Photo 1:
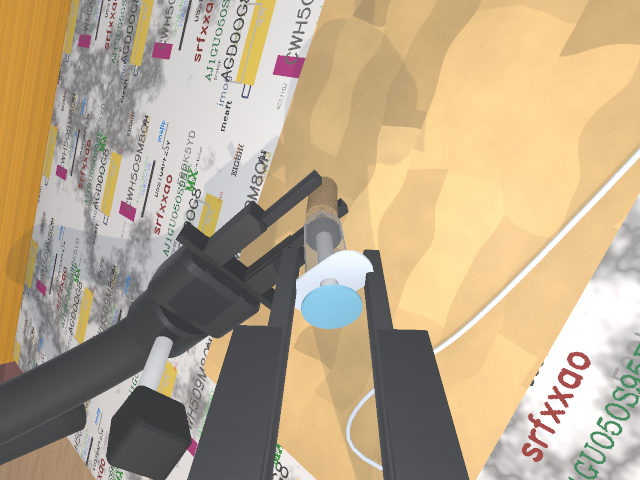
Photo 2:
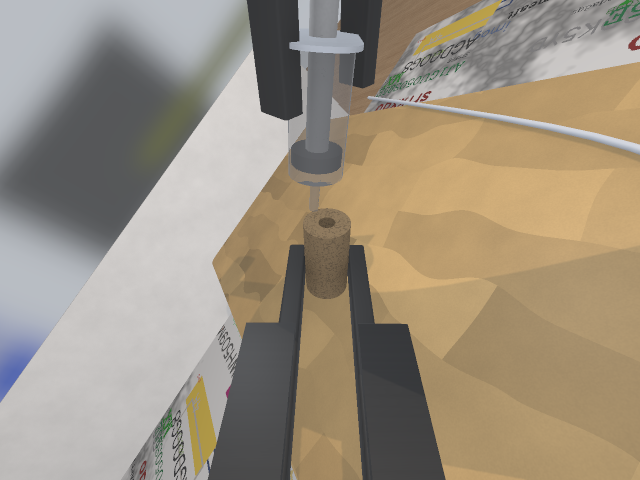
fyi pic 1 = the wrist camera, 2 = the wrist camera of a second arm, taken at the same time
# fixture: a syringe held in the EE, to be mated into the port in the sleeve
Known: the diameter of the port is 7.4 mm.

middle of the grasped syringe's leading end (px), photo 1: x=320, y=211
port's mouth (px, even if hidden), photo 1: x=321, y=218
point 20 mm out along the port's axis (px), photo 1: x=320, y=236
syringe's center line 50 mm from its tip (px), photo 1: x=326, y=263
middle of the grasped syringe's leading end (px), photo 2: x=313, y=209
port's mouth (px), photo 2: x=326, y=222
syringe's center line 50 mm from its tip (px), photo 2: x=320, y=88
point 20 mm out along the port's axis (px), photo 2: x=327, y=183
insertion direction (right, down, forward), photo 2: [0.01, 0.74, 0.67]
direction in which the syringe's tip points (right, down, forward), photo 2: [-0.05, 0.79, 0.61]
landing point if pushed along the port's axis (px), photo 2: x=314, y=216
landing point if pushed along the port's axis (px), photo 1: x=321, y=208
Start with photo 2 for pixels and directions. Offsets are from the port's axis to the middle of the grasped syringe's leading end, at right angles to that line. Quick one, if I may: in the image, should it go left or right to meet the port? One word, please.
right
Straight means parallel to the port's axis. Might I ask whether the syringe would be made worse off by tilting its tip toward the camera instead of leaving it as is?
Yes
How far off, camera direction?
4.6 mm too far from the camera.
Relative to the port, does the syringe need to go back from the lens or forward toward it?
Forward toward the lens, 4.6 mm.
